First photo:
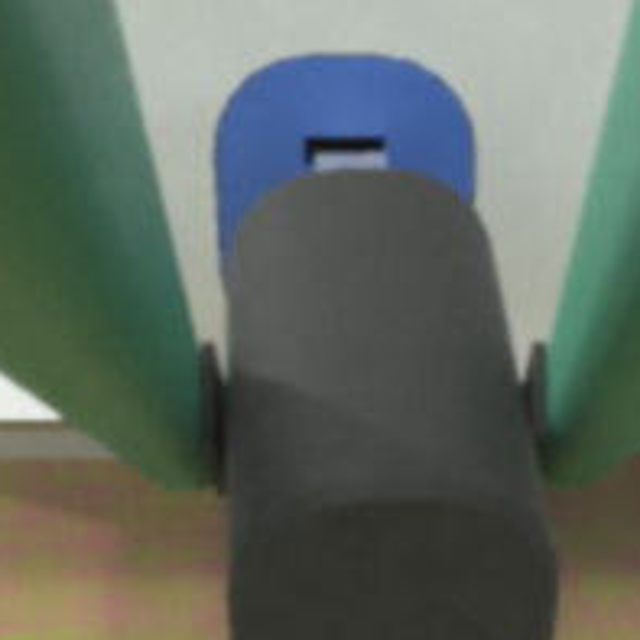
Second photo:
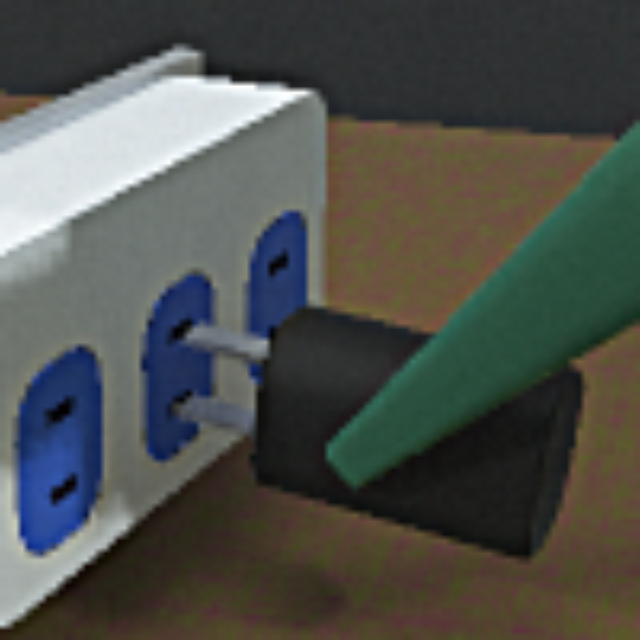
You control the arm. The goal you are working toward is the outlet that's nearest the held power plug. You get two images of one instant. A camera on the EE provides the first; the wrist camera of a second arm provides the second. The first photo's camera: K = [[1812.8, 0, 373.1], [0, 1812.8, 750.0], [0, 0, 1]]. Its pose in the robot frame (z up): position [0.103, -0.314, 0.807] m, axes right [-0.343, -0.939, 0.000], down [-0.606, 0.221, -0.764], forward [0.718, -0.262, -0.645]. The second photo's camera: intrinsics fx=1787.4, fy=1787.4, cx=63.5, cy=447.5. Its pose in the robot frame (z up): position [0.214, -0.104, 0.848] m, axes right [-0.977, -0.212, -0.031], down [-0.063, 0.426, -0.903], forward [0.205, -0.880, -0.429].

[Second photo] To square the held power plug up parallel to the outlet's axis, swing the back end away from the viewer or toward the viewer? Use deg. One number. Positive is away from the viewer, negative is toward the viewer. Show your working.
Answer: If it were straight, the held power plug would be seen about 64° from end-on
It's seen about 69° from end-on
Its back end leans 69 - 64 = 5° away from the viewer, so its leading end points toward the viewer
Answer: -5
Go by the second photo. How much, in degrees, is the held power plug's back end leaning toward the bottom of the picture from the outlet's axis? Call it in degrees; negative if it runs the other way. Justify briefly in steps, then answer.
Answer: Leading end at (186, 369)
50 mm back along its center line: (488, 448)
If it were straight, that would be at (484, 431)
The difference has a component of 15.7 px toward the bottom of the picture
At about 6.74 px/mm, that's 15.7 / 6.74 = 2.3 mm
Its back end leans asin(2.3 / 50) = 3° that way, so its leading end points toward the top of the picture
Answer: 3
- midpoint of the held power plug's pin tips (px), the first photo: (350, 223)
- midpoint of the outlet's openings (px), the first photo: (345, 216)
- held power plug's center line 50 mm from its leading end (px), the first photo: (384, 560)
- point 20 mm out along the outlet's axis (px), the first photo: (342, 315)
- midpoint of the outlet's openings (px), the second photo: (180, 367)
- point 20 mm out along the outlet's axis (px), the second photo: (292, 391)
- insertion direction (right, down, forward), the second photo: [-0.84, -0.21, 0.49]
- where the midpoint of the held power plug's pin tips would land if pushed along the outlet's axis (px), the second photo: (181, 368)
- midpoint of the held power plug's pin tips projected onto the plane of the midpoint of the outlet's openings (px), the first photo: (350, 219)
